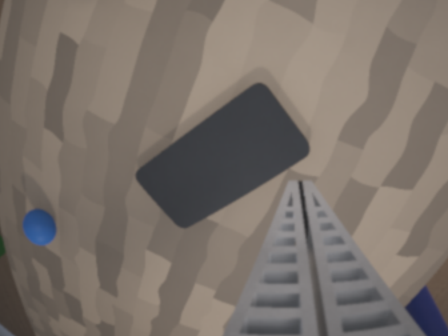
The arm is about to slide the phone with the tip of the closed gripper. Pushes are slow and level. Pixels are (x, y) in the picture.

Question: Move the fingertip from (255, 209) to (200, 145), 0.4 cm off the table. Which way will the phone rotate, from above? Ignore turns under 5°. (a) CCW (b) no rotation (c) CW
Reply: b
